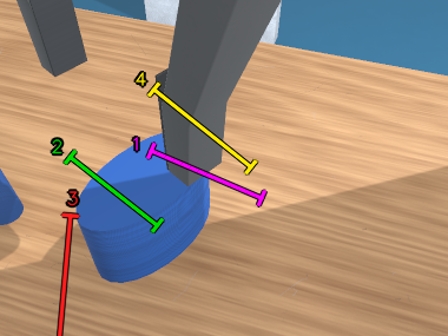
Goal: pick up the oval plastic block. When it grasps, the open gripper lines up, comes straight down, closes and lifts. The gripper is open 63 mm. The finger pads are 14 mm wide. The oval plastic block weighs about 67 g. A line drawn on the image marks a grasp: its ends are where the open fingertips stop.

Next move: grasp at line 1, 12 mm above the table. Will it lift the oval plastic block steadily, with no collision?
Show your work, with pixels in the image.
Open fingertips: (151, 150) and (261, 198)
Way in: clear.
The fingers overlap it by 29 mm from their tips.
They meet a corner or a slope.
That's too steep for friction to hold.
Answer: No
